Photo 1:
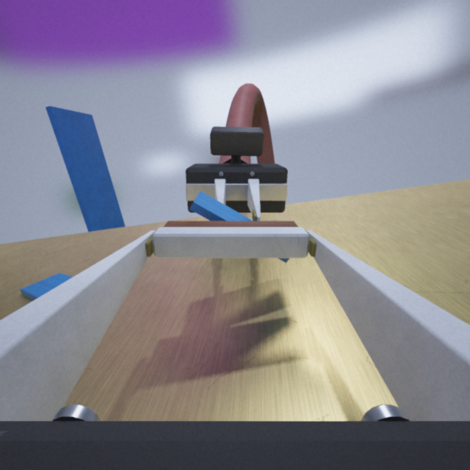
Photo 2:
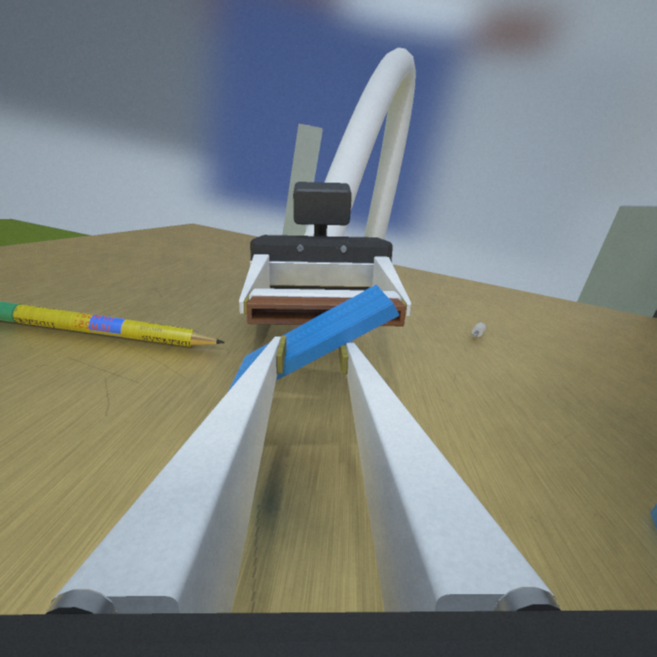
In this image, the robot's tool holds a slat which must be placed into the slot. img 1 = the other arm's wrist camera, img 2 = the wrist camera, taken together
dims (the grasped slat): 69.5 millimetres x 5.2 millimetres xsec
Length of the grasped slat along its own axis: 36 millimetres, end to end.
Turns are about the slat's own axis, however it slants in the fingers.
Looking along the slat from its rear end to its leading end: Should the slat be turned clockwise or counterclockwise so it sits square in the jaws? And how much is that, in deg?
Clockwise, 31°
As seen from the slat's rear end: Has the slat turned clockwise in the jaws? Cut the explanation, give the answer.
No
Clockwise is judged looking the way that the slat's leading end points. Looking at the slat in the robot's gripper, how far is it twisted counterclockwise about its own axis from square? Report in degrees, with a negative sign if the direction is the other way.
31
